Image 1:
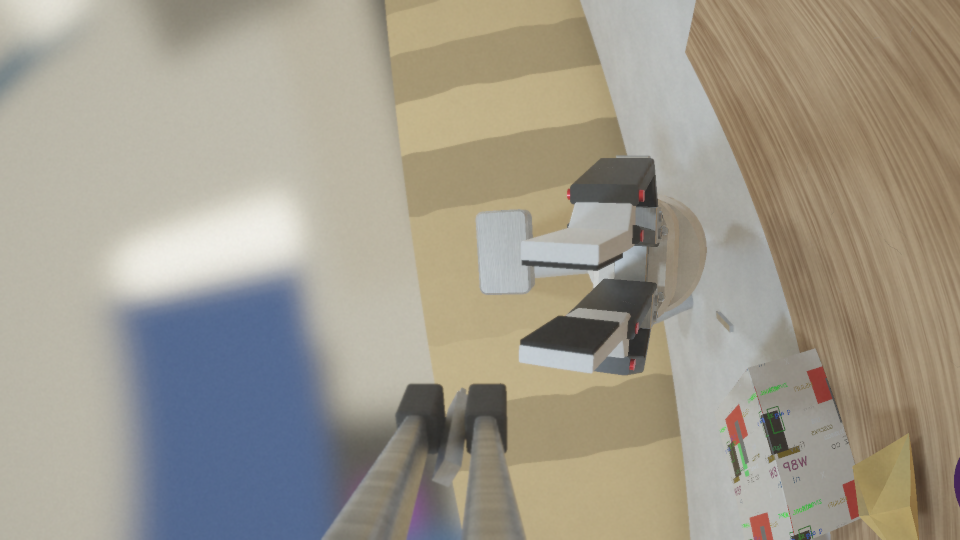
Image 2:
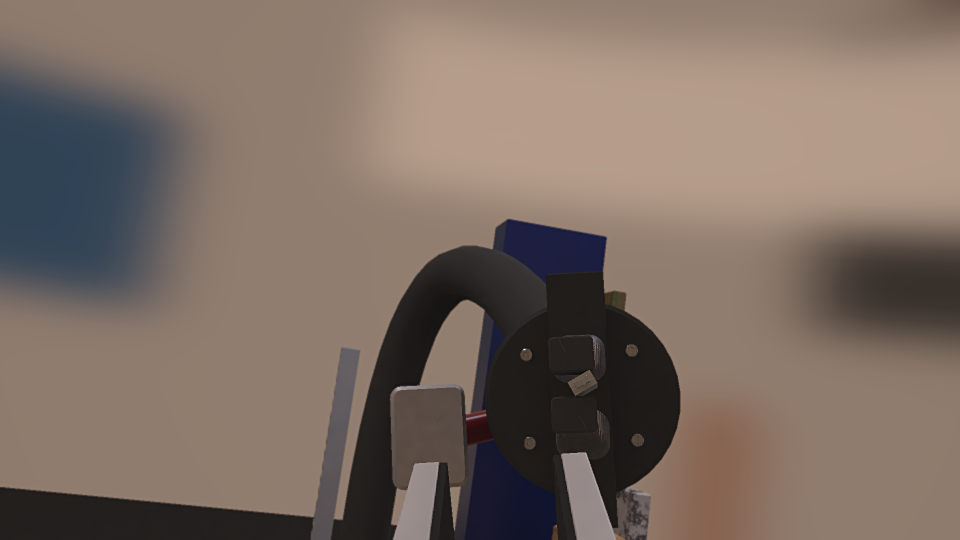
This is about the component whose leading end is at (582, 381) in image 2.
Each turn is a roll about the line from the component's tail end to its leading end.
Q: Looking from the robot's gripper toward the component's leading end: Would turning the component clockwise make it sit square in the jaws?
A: No
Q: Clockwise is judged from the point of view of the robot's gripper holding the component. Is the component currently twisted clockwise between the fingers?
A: Yes
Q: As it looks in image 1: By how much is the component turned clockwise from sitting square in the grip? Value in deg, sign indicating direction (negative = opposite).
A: 28
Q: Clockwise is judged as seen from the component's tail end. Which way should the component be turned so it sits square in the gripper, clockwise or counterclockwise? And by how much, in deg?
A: 28 degrees counterclockwise
